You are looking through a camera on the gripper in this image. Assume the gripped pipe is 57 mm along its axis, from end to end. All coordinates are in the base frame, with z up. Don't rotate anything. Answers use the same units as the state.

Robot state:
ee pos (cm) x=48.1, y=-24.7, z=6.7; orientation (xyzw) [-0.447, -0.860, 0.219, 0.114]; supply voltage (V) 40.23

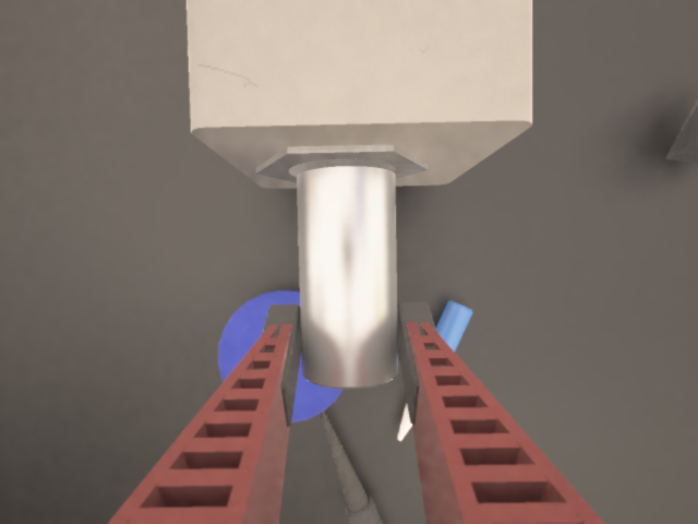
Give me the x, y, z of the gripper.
x=48.1, y=-24.7, z=6.7
